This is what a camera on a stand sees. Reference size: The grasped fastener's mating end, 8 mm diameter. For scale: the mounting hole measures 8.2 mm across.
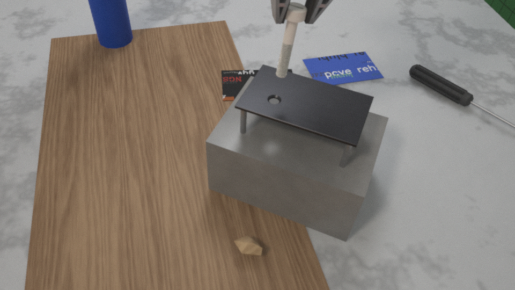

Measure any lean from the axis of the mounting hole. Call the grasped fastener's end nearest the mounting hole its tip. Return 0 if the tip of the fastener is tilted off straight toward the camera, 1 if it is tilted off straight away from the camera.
0
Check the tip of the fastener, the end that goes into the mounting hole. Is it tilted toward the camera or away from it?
Toward the camera
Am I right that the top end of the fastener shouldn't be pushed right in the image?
Yes
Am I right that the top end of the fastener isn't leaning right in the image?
No
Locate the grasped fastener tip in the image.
(281, 74)
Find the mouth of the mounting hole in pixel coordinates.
(274, 99)
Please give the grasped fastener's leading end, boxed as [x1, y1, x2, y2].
[275, 72, 286, 77]
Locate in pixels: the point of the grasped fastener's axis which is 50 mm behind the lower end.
(295, 10)
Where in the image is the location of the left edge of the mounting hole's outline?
(269, 98)
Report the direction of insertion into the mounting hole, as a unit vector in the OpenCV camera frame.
[-0.04, 0.66, 0.75]
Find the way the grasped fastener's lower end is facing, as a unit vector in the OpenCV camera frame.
[-0.13, 0.73, 0.67]
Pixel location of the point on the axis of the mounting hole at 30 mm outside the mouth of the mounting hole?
(277, 68)
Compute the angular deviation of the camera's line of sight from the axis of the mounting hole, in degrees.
49 degrees
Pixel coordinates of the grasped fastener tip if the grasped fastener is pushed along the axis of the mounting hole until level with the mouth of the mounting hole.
(278, 99)
